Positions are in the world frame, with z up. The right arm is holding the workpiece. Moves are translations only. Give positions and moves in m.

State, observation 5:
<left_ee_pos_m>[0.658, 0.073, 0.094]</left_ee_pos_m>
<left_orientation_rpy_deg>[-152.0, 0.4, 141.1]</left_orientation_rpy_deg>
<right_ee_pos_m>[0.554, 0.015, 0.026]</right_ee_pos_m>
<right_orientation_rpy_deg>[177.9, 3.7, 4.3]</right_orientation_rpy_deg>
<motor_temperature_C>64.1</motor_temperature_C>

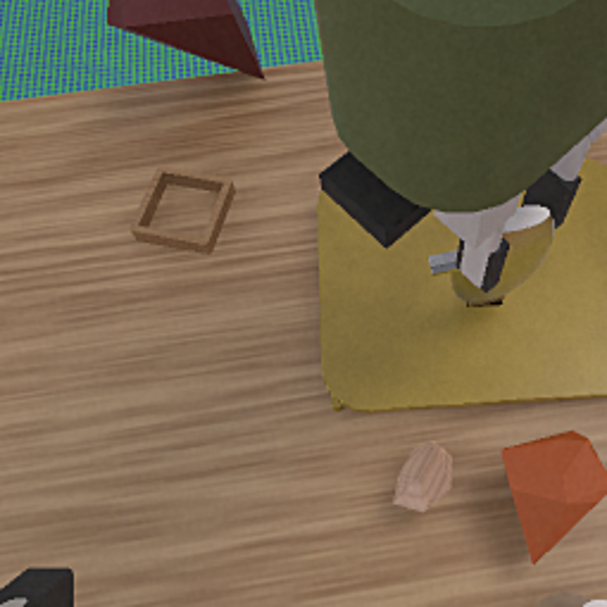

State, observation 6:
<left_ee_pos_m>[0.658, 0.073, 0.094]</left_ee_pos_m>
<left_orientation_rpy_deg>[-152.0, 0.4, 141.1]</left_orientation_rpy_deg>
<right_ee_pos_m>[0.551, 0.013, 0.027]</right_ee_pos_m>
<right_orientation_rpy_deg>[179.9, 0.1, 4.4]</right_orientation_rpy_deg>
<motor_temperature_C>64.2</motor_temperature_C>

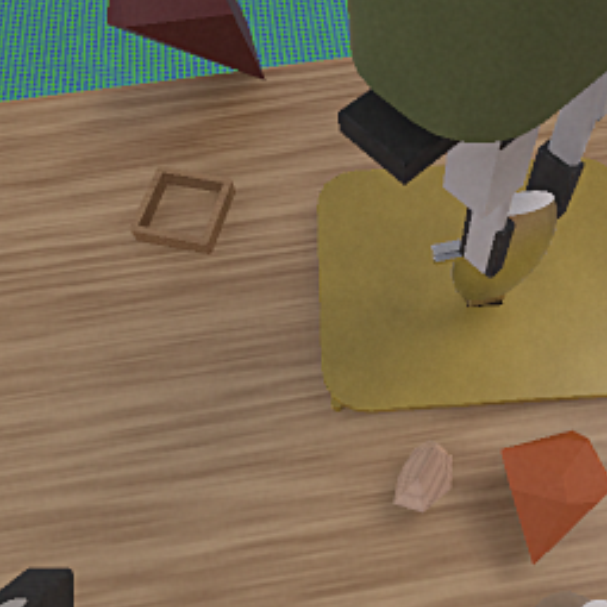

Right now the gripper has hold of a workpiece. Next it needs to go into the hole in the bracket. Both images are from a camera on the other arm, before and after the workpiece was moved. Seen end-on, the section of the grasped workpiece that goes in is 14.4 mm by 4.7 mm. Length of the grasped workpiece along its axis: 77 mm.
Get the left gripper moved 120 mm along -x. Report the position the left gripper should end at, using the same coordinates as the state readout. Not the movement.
[0.538, 0.073, 0.094]
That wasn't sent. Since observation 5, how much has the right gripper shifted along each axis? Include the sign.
[-0.003, -0.002, 0.001]
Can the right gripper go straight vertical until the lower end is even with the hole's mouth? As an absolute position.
[0.551, 0.013, 0.026]
